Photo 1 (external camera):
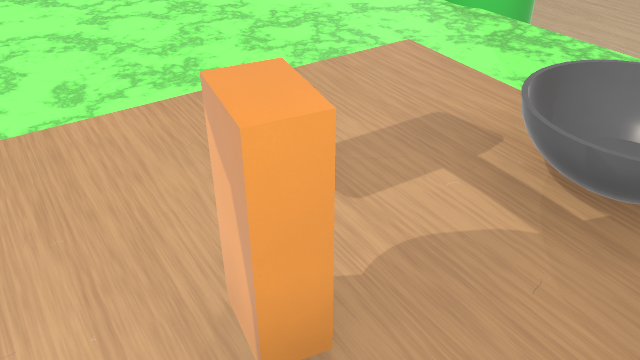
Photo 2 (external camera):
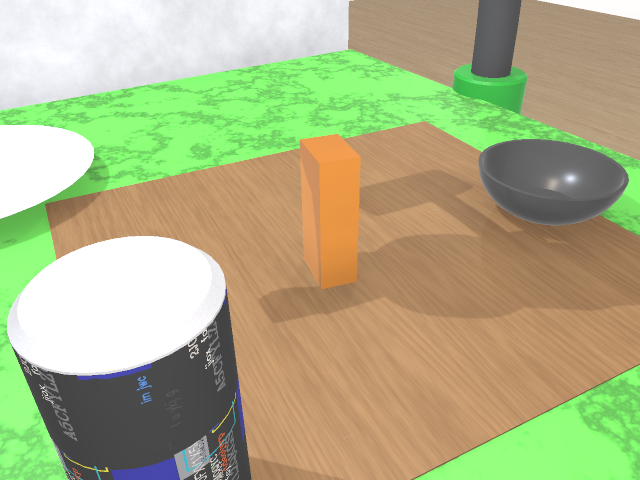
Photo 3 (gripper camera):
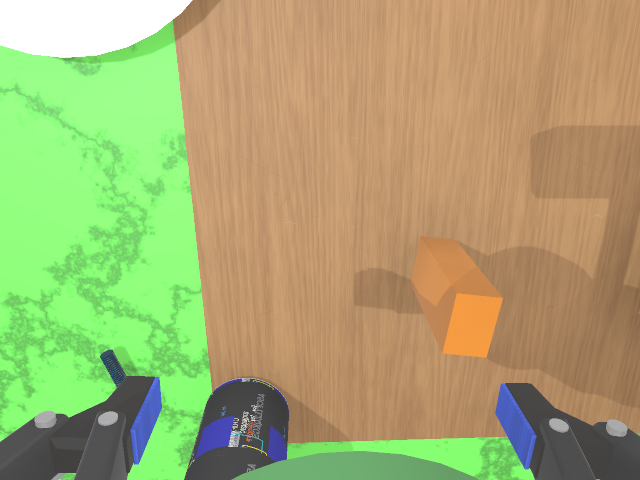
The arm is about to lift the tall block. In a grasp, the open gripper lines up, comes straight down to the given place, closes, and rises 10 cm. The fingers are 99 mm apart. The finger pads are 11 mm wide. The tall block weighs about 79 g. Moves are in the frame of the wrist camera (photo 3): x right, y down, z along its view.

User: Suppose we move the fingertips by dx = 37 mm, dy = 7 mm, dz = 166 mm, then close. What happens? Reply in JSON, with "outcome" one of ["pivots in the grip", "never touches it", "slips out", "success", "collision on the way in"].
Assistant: {"outcome": "collision on the way in"}

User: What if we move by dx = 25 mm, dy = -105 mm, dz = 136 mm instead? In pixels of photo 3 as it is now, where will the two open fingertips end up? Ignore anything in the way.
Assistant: (282, 131) and (456, 137)

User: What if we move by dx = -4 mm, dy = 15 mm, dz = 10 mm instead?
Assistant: (158, 429) and (474, 434)

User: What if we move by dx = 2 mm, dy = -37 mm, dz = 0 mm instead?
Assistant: (167, 265) and (504, 274)

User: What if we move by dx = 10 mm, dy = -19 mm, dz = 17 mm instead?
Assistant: (208, 316) and (509, 323)
